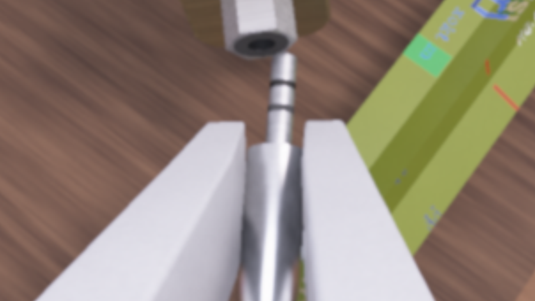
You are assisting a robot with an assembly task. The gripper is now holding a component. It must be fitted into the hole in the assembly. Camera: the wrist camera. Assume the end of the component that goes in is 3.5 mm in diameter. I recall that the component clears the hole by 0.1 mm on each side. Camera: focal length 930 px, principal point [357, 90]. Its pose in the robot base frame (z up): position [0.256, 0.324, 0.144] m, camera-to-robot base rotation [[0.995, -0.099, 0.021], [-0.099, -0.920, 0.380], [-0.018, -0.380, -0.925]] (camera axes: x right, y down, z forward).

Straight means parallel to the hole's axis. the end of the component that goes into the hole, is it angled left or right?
right
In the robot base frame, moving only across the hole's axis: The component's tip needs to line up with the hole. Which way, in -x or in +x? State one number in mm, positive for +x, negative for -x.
-2.7
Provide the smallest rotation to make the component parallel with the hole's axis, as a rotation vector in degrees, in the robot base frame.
[-1, 0, 11]
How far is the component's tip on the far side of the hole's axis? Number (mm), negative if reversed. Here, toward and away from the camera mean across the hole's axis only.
3.5
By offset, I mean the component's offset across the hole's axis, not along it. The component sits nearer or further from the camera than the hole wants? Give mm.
Further, 3.5 mm.
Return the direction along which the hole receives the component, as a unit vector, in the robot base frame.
[-0.05, 1.00, 0.00]
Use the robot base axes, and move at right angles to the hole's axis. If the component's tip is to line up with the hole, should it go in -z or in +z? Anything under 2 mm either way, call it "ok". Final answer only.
+z
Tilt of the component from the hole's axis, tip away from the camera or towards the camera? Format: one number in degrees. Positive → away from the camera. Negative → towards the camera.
-2.0
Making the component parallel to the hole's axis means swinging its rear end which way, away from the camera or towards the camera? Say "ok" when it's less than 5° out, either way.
ok
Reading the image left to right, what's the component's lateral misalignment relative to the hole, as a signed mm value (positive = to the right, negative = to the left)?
+2.9 mm
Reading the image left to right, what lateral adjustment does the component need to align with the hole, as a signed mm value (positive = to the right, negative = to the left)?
-2.9 mm
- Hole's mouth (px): [261, 44]
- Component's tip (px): [284, 55]
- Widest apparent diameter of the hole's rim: 28 px
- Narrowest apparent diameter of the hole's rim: 12 px
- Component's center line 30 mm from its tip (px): [269, 273]
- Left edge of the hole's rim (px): [247, 46]
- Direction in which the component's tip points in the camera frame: [0.04, -0.93, 0.36]
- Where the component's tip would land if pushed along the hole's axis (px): [284, 52]
